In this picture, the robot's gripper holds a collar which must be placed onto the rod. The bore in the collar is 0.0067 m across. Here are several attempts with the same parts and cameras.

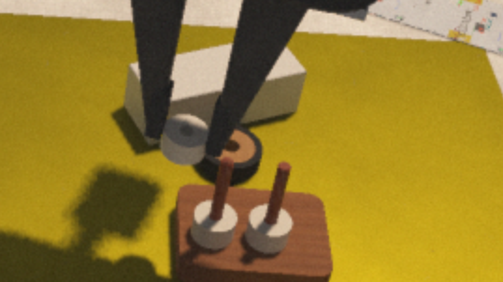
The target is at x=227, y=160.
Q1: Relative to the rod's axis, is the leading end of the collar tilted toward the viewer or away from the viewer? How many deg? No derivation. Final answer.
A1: 2.9° away
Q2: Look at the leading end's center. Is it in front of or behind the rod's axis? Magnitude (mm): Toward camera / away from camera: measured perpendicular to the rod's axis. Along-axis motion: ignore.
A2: 0.9 mm behind
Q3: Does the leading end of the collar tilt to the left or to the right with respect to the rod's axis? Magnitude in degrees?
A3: 2.4° left
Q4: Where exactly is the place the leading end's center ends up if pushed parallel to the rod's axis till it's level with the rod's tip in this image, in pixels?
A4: x=182, y=150
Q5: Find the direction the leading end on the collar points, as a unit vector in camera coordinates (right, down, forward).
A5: [-0.15, 0.71, 0.69]

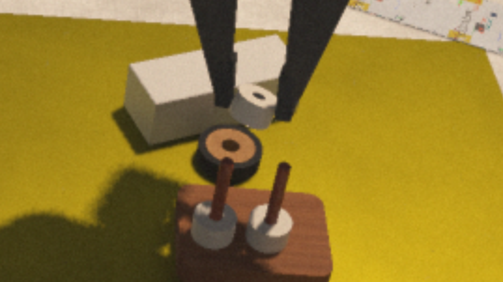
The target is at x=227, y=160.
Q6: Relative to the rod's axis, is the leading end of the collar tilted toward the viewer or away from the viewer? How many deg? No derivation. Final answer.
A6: 14.7° toward
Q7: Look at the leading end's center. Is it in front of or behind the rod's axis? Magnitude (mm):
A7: 28.9 mm behind
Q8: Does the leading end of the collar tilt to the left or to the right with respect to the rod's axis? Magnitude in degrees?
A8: 11.7° left
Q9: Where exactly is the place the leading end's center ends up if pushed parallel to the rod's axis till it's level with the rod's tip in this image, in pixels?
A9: x=247, y=122
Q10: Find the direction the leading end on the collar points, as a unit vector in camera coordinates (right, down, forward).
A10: [-0.35, 0.82, 0.44]

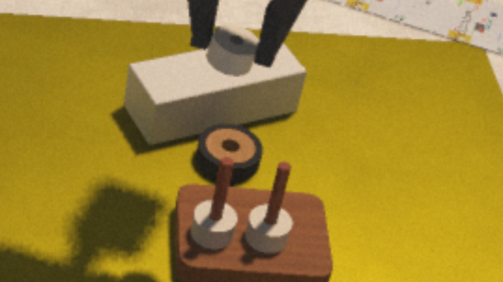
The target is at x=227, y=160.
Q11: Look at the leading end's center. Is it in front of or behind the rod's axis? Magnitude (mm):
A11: 8.7 mm behind
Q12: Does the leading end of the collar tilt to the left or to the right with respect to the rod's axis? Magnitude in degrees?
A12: 7.4° left
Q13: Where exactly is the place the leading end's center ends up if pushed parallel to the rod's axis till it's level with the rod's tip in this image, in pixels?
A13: x=211, y=144
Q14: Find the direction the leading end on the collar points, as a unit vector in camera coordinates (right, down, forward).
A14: [-0.24, 0.73, 0.63]
